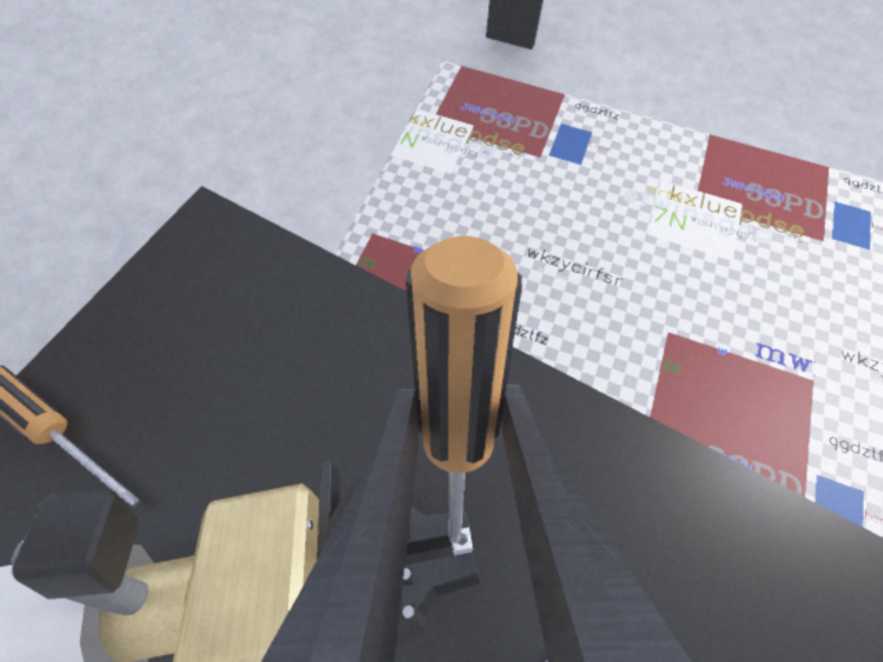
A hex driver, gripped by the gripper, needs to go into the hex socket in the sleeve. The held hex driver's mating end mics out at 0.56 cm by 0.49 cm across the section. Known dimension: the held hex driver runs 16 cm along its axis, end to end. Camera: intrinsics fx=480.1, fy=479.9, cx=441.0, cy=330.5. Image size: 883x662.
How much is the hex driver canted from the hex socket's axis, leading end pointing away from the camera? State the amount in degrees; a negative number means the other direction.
0
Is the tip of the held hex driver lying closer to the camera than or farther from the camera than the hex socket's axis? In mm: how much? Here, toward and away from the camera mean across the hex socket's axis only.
farther, 1 mm
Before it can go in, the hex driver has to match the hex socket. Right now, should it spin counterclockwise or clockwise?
clockwise
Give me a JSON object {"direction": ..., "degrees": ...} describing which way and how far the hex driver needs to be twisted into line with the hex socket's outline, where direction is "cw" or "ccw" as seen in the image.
{"direction": "cw", "degrees": 11}
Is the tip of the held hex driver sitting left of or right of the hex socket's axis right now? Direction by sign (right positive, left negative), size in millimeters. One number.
-3
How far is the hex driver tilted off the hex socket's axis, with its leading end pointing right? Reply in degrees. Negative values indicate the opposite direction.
-2
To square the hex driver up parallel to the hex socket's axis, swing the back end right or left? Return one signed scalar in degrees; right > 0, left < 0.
-2
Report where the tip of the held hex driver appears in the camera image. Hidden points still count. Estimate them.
x=454, y=537
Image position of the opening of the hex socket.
x=461, y=538
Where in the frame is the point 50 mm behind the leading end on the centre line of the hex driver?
x=456, y=490
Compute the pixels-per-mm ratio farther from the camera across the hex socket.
2.3
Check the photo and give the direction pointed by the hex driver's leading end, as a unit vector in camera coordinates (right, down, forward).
[0.01, 0.68, 0.74]
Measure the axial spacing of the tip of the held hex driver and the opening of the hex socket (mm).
0 mm
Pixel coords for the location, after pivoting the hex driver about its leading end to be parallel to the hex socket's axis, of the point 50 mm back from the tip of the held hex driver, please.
x=452, y=490
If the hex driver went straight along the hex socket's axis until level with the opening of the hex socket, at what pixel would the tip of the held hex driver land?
x=454, y=537
